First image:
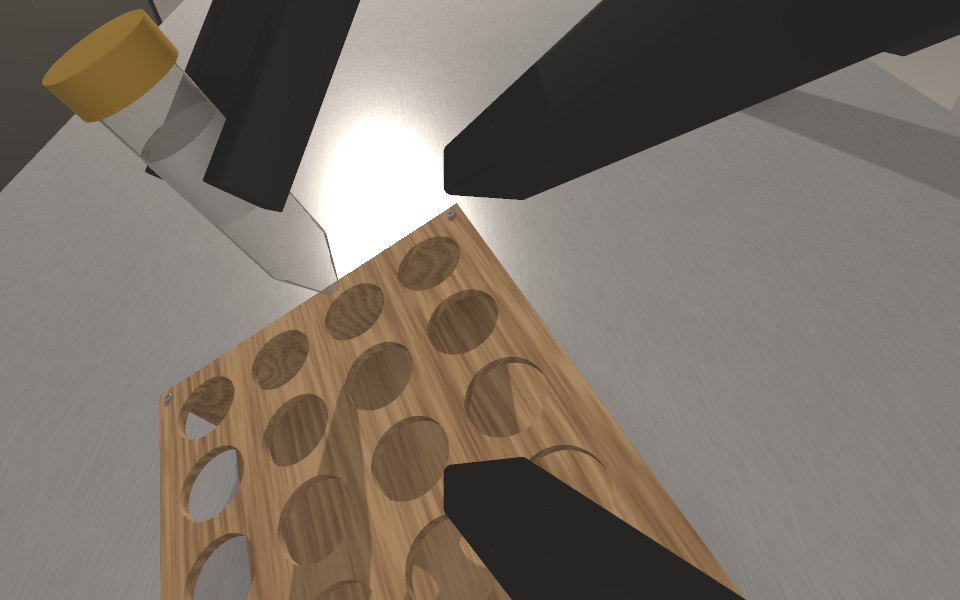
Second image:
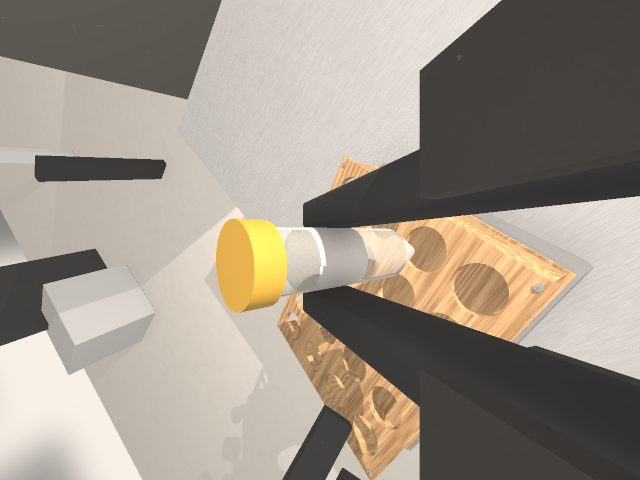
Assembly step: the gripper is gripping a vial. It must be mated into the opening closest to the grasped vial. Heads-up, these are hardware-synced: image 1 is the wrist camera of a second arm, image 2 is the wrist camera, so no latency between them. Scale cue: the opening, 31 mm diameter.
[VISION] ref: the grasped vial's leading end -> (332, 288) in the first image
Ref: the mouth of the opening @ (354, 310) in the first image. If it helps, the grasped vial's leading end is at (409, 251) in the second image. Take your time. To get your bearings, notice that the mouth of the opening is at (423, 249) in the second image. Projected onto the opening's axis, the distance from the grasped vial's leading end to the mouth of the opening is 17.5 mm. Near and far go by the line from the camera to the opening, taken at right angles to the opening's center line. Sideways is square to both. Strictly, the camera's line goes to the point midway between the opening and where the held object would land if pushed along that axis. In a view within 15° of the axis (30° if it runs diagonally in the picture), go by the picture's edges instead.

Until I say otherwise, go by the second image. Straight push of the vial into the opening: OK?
Yes. It's lined up and straight, so push it straight in.
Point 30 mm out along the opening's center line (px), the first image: (314, 271)
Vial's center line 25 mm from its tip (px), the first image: (296, 252)
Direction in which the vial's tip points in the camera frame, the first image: [0.37, 0.56, 0.74]
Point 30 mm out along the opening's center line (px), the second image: (397, 251)
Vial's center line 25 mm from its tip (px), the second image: (385, 253)
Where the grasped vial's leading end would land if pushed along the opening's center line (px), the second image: (423, 249)
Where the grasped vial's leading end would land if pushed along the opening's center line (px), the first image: (354, 310)
